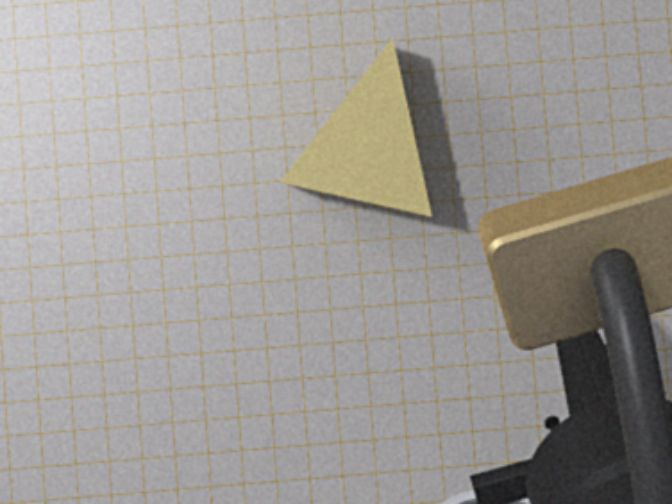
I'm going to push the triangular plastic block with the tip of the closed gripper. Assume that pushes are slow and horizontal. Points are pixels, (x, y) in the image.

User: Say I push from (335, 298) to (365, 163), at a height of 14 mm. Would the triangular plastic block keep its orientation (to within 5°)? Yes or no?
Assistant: Yes
